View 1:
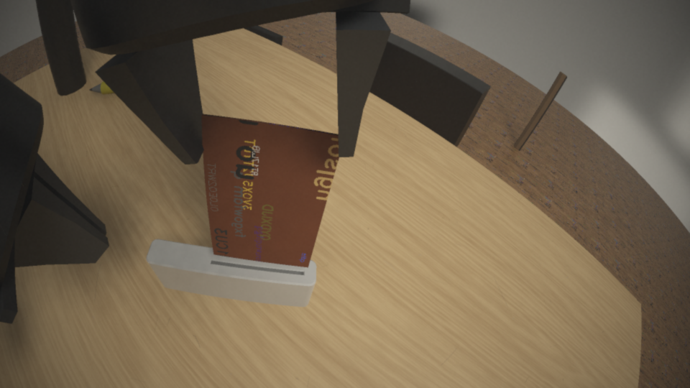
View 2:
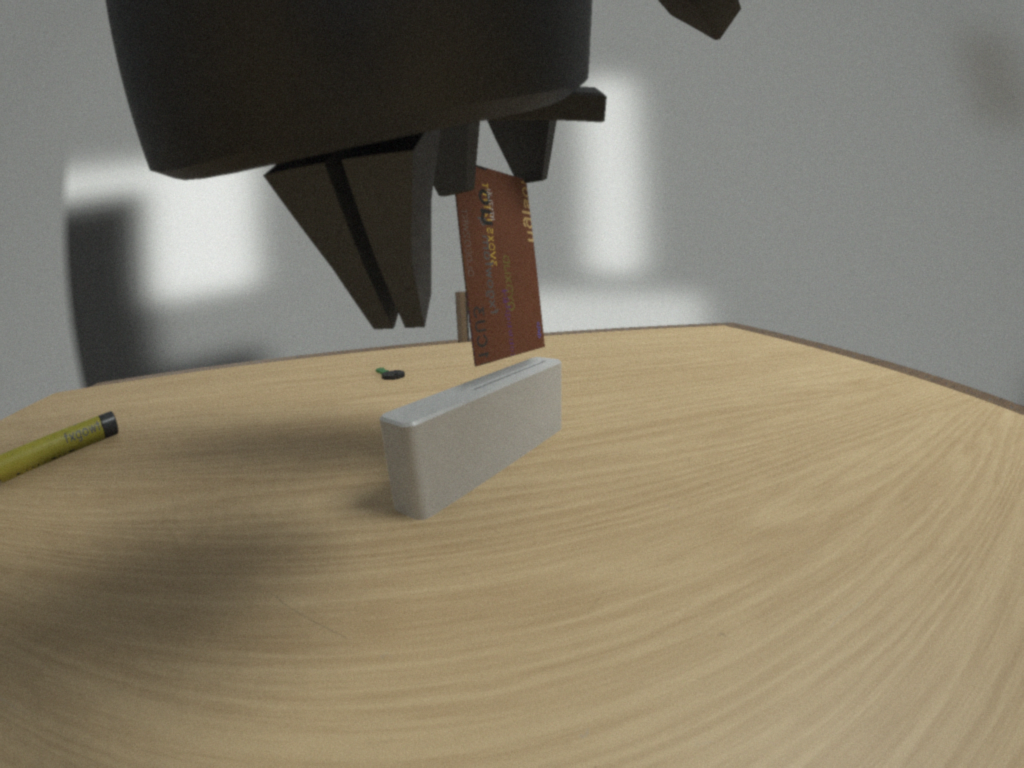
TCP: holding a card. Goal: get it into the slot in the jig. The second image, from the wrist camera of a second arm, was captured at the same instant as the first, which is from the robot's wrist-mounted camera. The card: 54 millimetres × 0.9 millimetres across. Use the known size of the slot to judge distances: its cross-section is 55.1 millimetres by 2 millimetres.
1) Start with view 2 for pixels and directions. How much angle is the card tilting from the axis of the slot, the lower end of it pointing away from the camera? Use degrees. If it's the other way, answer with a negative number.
-5

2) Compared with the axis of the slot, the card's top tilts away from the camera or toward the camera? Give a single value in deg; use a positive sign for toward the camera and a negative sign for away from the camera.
-5

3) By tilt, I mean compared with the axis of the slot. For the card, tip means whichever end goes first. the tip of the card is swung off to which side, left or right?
right

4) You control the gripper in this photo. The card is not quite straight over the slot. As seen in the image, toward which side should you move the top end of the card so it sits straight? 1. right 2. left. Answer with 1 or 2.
1

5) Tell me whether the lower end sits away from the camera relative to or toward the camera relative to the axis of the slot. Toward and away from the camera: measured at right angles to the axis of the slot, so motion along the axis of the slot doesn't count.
away

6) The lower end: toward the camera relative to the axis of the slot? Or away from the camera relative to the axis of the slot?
away
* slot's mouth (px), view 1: [256, 267]
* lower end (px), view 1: [260, 261]
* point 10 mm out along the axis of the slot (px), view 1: [256, 259]
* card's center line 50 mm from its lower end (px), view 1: [264, 196]
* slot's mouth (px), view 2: [512, 373]
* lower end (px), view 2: [513, 355]
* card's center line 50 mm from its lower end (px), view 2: [501, 245]
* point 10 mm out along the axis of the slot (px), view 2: [511, 351]
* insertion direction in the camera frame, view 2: [0.04, 0.96, 0.27]
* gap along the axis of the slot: 7.5 mm
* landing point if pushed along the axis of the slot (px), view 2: [514, 371]
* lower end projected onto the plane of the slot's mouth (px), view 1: [260, 267]

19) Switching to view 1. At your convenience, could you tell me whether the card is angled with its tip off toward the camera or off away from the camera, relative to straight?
Toward
